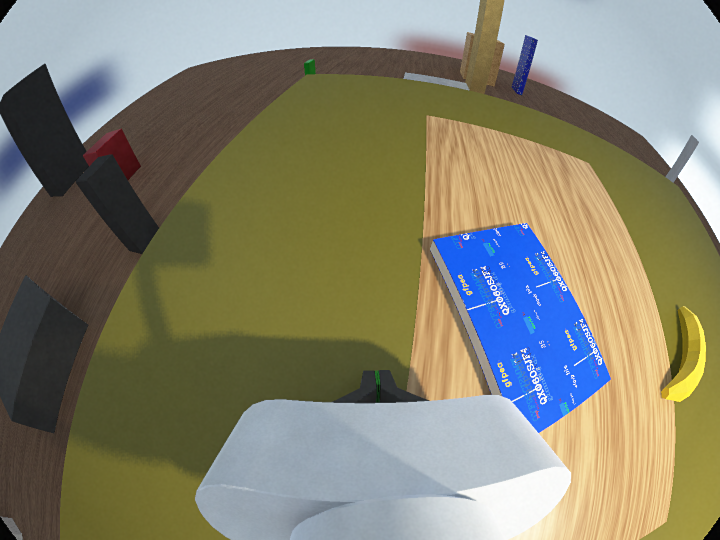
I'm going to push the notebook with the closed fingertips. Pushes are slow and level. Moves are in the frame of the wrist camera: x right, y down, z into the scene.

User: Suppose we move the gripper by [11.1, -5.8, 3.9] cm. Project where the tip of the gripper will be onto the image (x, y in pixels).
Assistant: [516, 275]

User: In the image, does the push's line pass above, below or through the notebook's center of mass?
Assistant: Above it

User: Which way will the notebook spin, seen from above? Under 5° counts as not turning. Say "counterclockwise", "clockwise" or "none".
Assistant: clockwise
